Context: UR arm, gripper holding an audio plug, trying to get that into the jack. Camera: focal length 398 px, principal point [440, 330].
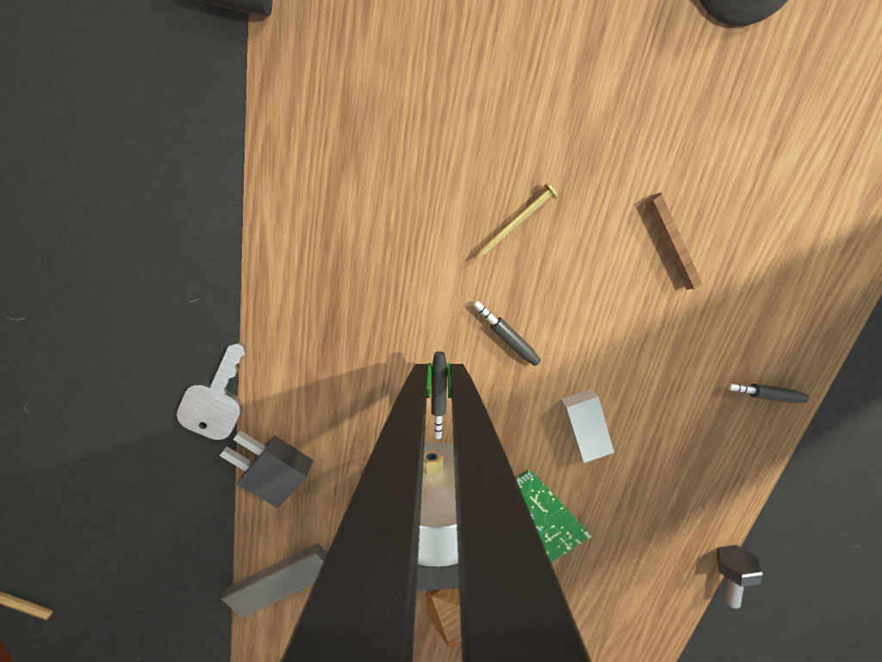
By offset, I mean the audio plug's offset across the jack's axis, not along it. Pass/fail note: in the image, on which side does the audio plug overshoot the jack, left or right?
Right
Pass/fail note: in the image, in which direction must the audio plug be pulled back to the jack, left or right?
Left
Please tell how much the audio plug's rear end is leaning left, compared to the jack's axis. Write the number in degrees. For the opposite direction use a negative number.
-1
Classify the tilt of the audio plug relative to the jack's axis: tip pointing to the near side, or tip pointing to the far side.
far side
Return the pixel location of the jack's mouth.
[431, 456]
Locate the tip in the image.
[438, 437]
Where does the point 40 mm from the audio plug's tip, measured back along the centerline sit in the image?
[439, 360]
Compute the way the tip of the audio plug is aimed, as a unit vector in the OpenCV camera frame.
[-0.02, 0.92, 0.39]
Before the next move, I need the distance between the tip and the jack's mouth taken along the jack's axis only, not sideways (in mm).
9 mm
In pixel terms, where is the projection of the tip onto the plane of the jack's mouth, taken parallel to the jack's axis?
[438, 454]
